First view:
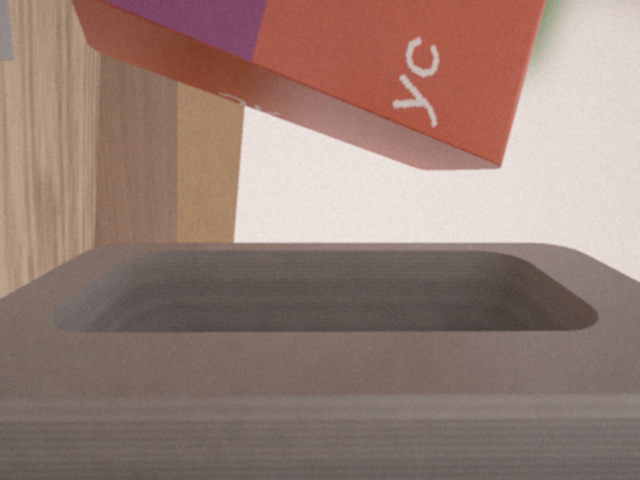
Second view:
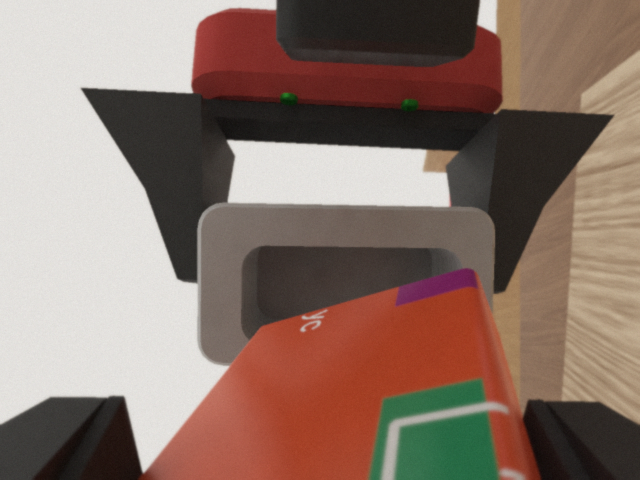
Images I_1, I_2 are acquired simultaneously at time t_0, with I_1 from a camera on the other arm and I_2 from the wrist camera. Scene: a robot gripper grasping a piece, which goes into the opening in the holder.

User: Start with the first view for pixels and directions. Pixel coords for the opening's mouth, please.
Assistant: (326, 281)
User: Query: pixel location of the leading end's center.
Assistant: (307, 111)
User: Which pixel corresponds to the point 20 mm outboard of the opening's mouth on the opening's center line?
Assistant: (327, 97)
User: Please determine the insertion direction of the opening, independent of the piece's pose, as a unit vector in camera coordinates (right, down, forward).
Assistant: [-0.01, 0.97, 0.26]
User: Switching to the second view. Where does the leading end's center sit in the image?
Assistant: (371, 337)
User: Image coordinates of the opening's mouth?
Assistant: (352, 297)
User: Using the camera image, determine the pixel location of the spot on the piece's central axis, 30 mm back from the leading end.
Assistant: (340, 448)
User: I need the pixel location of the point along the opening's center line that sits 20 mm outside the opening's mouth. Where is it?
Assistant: (361, 316)
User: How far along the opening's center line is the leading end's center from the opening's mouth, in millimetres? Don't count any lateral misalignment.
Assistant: 18.6 mm
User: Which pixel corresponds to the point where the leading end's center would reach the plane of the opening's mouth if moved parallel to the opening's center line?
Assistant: (361, 315)
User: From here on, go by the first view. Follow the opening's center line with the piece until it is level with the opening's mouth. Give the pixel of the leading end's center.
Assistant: (309, 268)
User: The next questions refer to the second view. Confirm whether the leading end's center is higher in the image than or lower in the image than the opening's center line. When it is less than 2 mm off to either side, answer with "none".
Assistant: Lower
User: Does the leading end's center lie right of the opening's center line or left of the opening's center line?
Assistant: Right
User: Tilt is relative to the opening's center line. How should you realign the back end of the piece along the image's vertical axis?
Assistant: Tilt it up
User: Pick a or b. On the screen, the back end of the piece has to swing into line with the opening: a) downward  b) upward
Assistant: b
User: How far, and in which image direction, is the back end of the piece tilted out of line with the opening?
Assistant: 15° to the left
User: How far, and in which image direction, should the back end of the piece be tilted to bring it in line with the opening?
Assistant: 15° to the right
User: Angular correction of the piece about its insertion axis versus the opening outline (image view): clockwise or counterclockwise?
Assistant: clockwise
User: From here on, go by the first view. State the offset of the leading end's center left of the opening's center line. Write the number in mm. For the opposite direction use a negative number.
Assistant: 2.1
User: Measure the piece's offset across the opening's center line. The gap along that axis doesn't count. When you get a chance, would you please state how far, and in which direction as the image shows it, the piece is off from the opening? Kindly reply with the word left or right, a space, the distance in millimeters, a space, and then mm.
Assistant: left 2.1 mm
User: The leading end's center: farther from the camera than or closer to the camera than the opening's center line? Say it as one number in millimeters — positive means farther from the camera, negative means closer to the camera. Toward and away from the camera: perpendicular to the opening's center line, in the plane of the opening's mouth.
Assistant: 4.5
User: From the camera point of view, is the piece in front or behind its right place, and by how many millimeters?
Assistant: Behind, 4.5 mm
